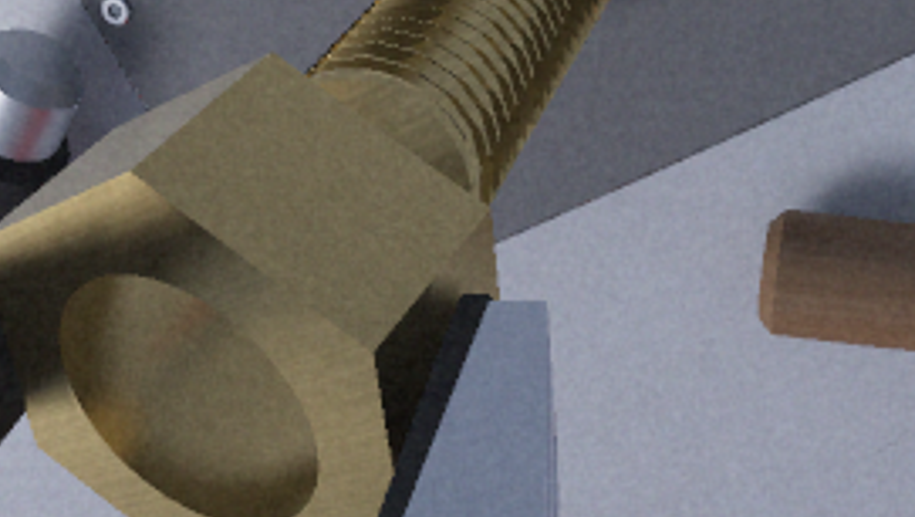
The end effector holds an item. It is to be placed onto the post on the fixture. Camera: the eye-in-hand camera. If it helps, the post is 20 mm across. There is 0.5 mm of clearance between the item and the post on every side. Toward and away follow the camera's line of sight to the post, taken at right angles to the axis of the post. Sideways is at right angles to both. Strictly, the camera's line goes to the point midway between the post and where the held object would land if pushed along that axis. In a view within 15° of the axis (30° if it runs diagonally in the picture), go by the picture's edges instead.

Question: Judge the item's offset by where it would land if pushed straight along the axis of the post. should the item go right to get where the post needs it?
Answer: no
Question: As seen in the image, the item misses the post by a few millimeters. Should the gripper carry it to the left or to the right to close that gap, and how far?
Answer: To the left, 1 mm
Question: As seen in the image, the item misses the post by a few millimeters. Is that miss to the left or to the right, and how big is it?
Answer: To the right, 1 mm
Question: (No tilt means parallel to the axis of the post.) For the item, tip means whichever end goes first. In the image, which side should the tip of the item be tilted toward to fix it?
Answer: Left
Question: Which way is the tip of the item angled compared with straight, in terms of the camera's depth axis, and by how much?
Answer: Toward the camera, 12°
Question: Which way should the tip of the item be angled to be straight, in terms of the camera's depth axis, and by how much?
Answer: Away from the camera, 12°
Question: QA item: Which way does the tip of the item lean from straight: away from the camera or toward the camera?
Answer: The tip leans 12° toward the camera.
